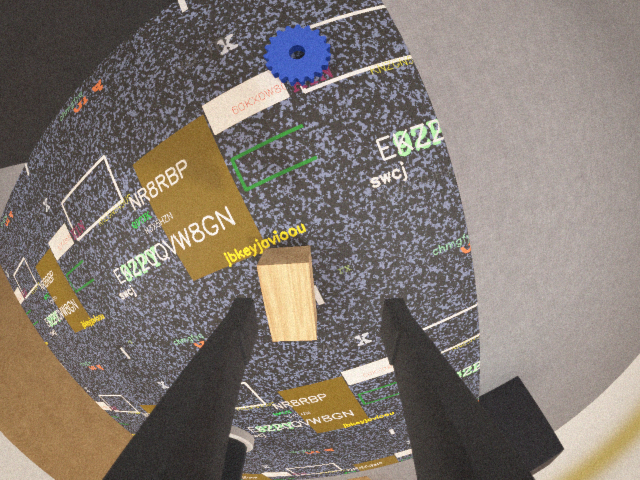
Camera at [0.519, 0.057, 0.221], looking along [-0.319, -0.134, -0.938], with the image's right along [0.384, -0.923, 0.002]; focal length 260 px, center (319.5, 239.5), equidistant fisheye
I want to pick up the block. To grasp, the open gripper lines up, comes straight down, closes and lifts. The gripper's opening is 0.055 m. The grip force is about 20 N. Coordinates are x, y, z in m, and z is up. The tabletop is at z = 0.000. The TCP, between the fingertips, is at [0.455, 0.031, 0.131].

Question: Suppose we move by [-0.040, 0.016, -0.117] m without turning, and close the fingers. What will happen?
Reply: It's held firmly, and lifts cleanly.
